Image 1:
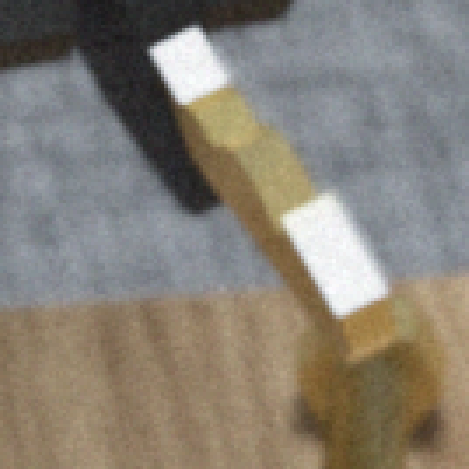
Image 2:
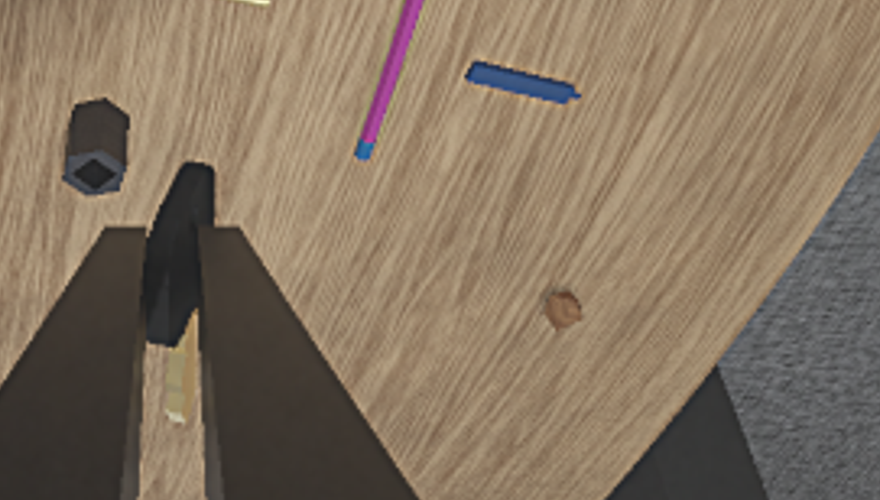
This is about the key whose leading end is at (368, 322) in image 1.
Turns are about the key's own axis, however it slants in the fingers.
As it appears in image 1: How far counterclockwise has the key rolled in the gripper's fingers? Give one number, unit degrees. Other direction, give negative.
+17
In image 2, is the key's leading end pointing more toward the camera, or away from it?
away
